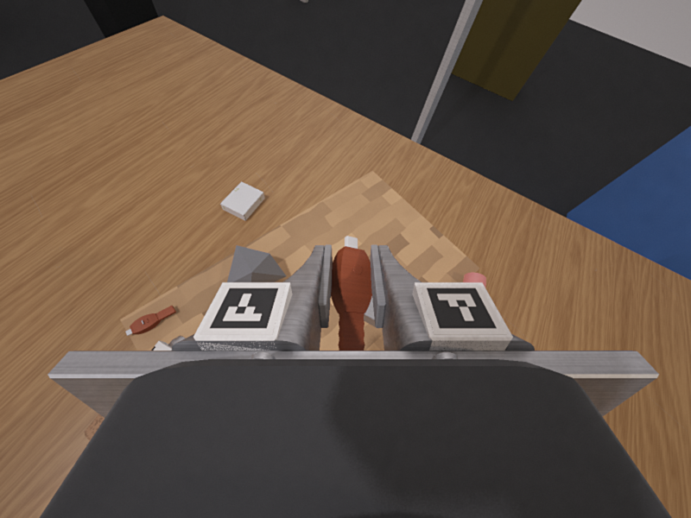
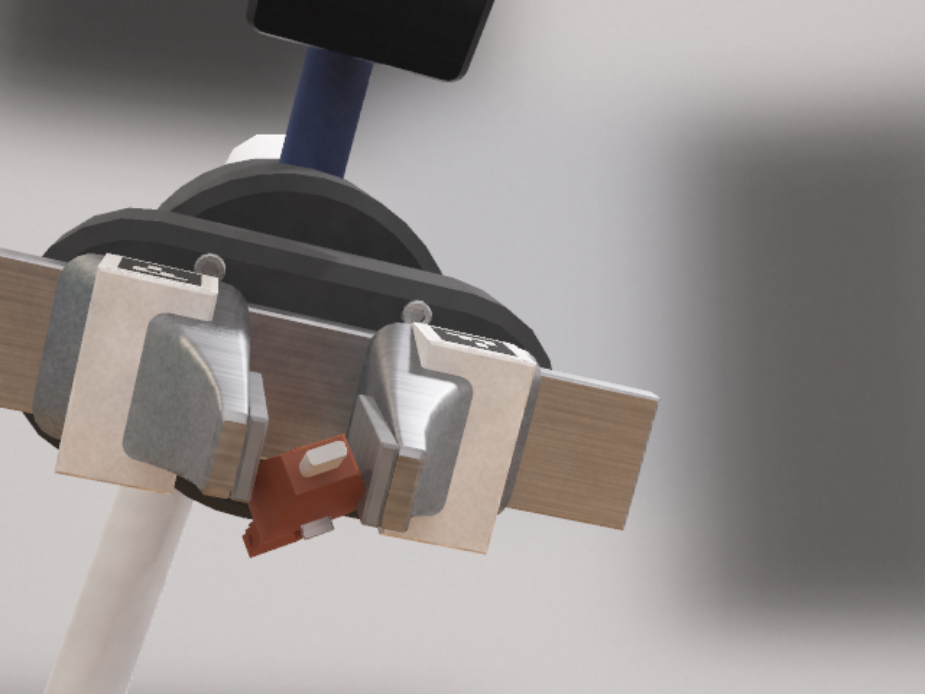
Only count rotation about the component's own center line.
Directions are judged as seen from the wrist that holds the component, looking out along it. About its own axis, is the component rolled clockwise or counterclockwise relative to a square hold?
clockwise
